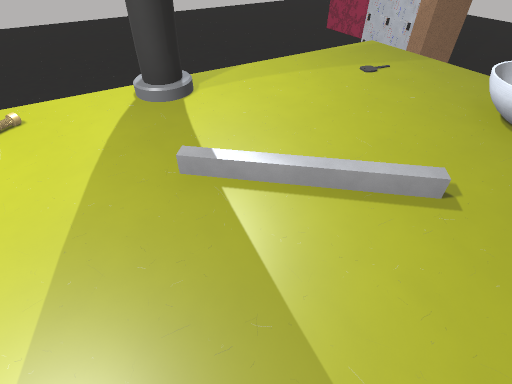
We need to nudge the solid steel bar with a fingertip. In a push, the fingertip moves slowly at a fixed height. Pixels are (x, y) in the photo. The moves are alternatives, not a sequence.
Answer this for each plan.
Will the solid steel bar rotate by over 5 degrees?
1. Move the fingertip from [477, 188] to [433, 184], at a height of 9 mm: No.
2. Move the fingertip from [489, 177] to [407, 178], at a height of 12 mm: No.
